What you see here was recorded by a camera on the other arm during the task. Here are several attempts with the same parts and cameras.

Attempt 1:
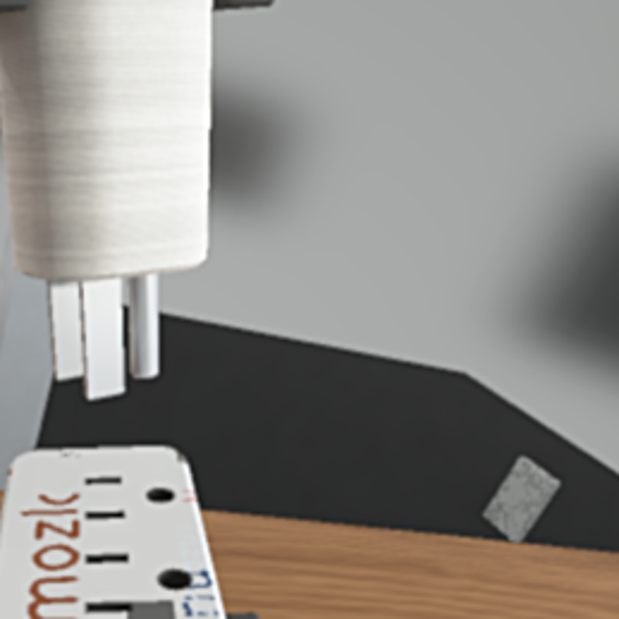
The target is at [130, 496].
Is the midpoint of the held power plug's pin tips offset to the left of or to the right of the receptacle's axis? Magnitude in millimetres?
left, 2.6 mm

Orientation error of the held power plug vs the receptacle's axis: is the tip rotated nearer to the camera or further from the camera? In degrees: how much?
nearer, 6°
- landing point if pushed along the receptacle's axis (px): [116, 506]
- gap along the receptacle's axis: 25.8 mm

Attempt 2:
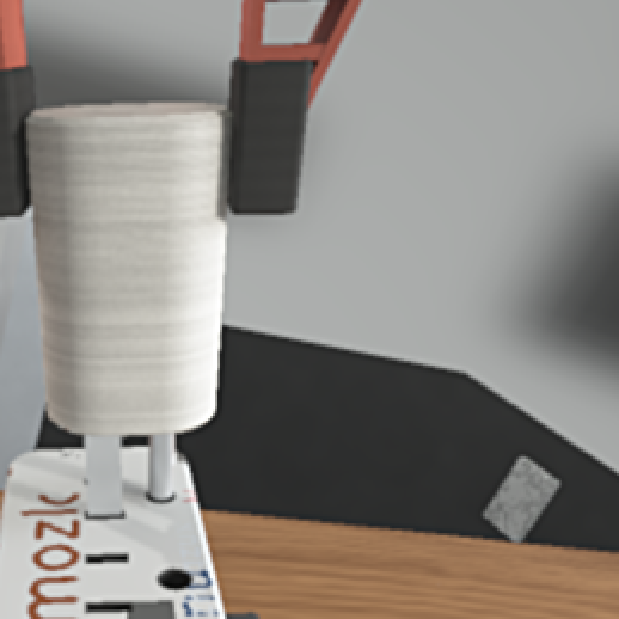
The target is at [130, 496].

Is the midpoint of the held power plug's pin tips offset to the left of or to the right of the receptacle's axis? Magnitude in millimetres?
0.0 mm

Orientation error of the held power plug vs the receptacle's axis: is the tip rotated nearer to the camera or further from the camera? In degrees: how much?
0°
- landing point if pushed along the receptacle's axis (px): [130, 496]
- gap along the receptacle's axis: 0.2 mm

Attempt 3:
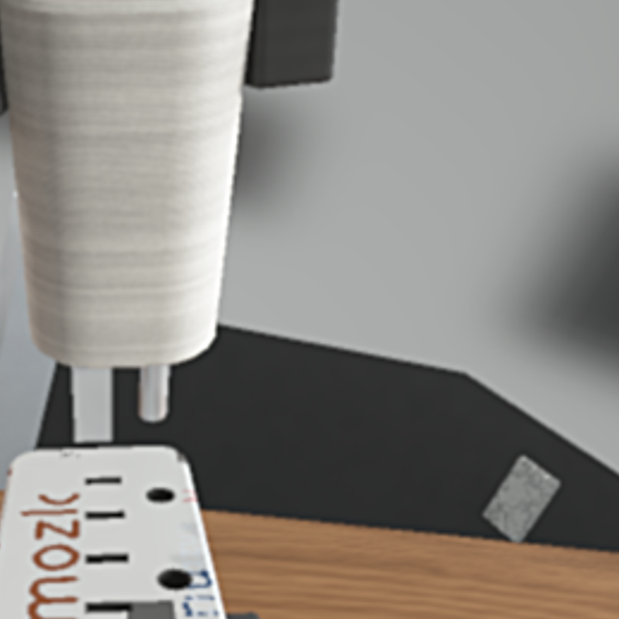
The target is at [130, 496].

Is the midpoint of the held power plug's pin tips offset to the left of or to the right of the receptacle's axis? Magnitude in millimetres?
left, 1.7 mm

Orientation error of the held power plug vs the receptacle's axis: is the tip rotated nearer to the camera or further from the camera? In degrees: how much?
further, 14°
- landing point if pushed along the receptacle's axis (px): [121, 494]
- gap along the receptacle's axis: 16.9 mm

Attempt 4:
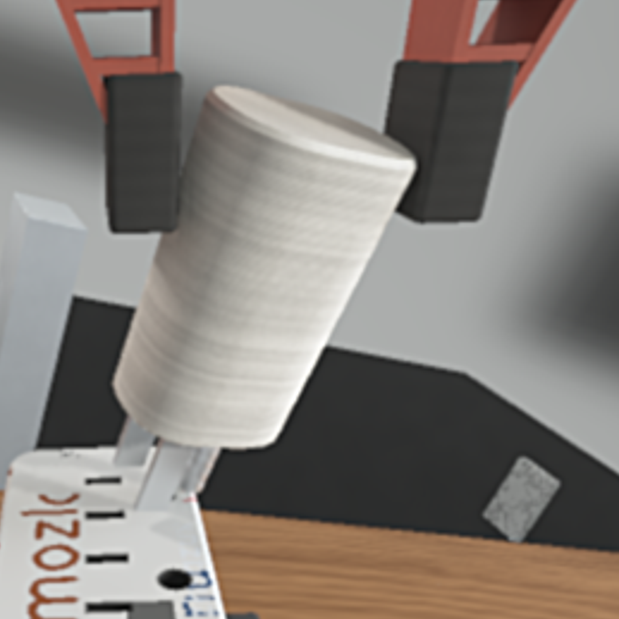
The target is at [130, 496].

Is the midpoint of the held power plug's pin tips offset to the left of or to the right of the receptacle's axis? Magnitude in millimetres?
right, 6.1 mm

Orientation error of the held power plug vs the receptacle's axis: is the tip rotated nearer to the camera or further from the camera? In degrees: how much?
further, 8°
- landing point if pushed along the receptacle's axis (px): [161, 495]
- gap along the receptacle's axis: 2.1 mm

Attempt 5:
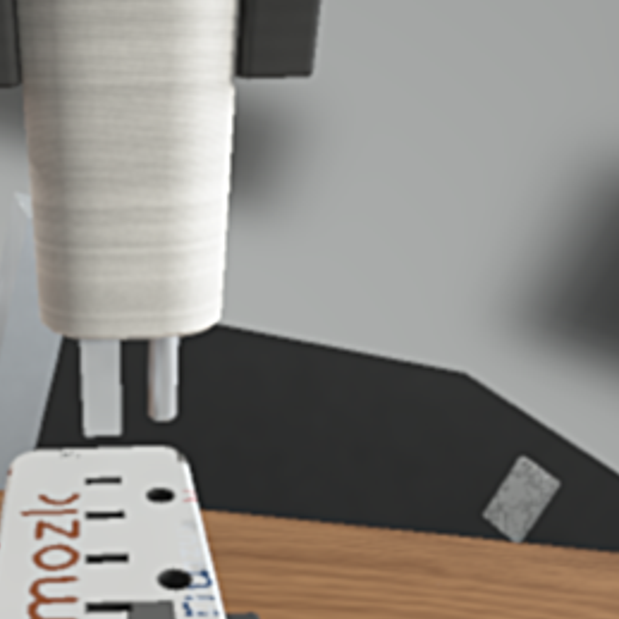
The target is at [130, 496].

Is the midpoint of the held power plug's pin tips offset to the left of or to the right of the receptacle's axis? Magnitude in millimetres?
0.0 mm

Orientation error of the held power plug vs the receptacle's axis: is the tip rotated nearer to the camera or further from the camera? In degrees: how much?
0°
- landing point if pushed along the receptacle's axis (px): [130, 496]
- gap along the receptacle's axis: 17.0 mm

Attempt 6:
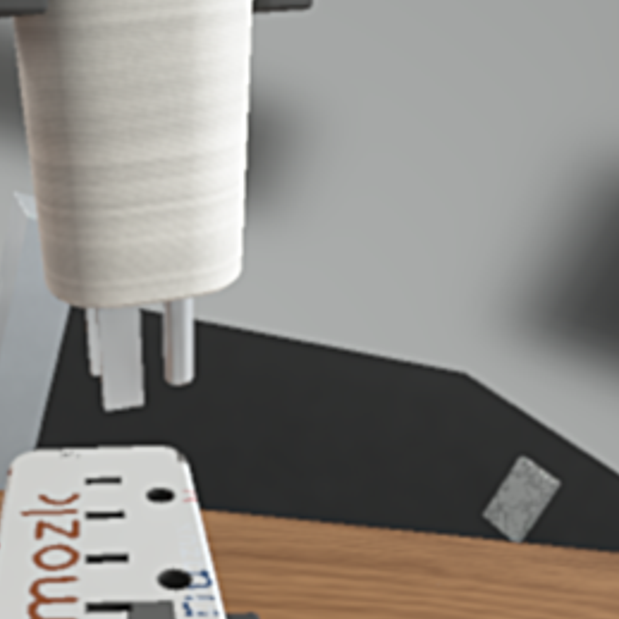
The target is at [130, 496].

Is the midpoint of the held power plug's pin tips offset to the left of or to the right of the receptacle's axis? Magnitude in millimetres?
right, 2.8 mm

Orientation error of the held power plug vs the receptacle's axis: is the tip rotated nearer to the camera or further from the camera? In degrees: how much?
further, 5°
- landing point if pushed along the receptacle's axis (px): [144, 505]
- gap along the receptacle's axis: 24.9 mm

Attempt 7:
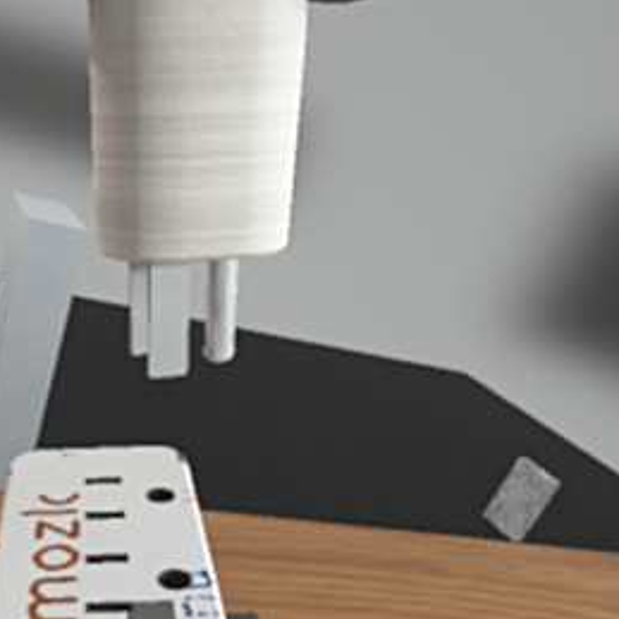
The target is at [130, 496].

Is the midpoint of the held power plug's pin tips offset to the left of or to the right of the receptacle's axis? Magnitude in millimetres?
right, 9.8 mm

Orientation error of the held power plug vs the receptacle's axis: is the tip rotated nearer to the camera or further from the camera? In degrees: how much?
nearer, 3°
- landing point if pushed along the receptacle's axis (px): [180, 495]
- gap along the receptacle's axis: 27.5 mm

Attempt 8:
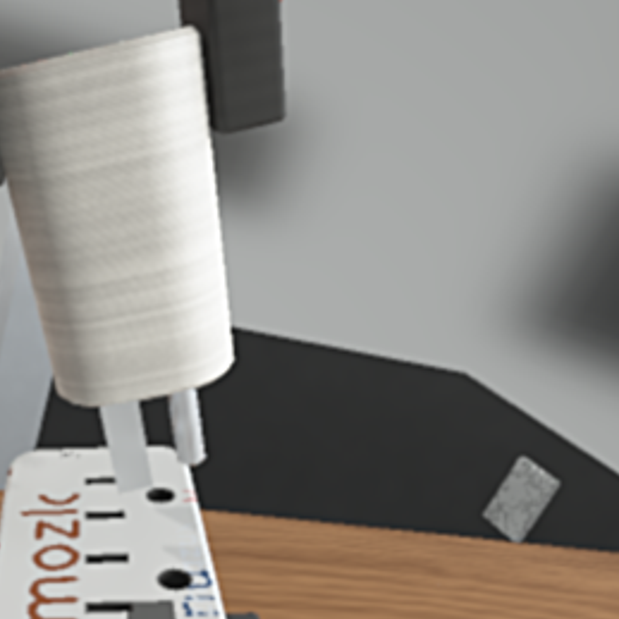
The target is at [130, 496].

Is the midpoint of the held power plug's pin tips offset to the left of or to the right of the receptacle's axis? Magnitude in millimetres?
right, 5.5 mm
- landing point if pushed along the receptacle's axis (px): [159, 505]
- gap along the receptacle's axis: 8.6 mm
